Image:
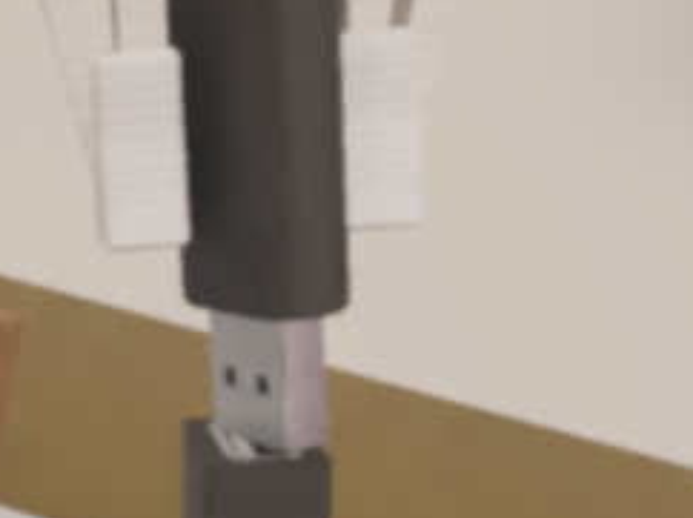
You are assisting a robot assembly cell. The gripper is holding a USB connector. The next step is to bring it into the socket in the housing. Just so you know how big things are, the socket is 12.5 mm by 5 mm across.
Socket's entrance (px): [253, 439]
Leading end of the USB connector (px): [270, 438]
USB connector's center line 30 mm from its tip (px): [253, 99]
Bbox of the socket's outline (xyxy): [217, 423, 292, 456]
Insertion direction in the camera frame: [0.02, 0.96, 0.28]
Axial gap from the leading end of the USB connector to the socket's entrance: 1.1 mm
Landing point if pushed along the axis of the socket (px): [270, 450]
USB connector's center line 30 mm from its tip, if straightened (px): [277, 98]
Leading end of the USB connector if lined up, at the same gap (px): [254, 428]

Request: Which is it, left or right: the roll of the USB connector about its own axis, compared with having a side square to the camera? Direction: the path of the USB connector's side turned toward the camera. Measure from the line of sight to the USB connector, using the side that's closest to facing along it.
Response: Right

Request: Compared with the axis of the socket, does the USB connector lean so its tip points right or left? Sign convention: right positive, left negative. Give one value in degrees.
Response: 3.8

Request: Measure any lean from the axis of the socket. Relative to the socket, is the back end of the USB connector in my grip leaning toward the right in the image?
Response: No

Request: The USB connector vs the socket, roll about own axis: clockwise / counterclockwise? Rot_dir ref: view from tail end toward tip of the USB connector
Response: Counterclockwise

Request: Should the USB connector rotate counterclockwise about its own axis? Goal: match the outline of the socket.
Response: No

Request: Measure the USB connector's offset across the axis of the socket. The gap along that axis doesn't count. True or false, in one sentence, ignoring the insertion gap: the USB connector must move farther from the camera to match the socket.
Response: True, it must move farther from the camera.

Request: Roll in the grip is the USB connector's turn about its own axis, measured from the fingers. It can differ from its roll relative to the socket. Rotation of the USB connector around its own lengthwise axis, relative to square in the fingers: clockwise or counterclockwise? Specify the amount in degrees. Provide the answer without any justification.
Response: Counterclockwise, 24.8°

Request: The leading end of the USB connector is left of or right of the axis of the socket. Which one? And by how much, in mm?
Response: Right, 1.5 mm

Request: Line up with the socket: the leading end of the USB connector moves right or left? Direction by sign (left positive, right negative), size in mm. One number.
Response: 1.5
